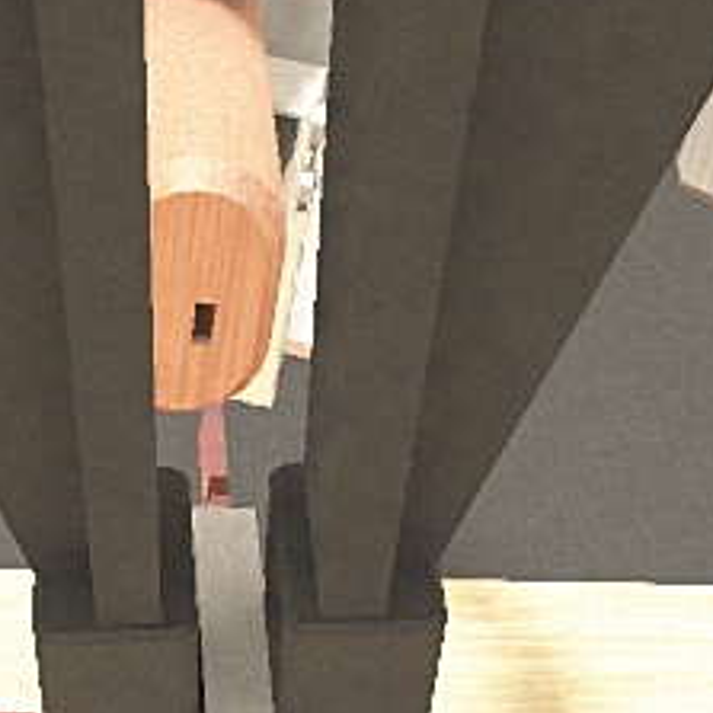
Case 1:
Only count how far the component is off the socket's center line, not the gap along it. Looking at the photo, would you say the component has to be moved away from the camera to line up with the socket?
Yes
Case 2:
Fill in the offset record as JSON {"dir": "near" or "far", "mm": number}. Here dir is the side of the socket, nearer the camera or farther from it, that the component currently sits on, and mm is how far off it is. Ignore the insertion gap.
{"dir": "near", "mm": 11.0}
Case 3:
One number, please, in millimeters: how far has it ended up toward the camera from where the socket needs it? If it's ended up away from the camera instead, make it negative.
+11.0 mm
